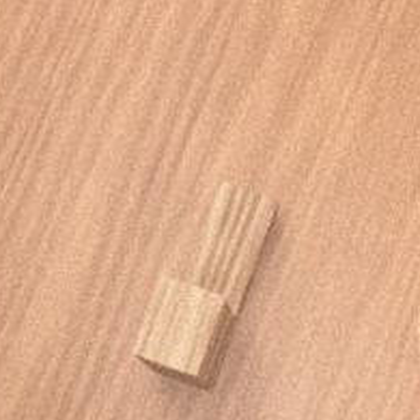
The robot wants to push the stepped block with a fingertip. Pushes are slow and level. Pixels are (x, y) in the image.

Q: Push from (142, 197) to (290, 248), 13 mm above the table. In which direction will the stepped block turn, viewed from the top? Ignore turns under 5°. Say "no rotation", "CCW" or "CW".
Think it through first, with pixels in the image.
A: In the image, it goes mostly right.
The center of mass is at (201, 310). Projected to the push's height, it's at (203, 315).
The push's line passes above the center of mass.
Pushing right, above the center of mass, turns it clockwise.
Answer: CW
